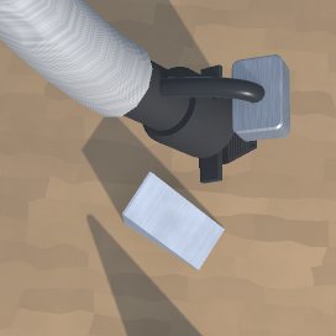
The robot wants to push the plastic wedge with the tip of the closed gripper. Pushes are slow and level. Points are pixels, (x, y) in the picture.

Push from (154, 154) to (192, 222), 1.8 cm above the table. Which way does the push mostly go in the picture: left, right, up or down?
down

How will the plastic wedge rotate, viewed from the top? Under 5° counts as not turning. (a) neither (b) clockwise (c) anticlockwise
b
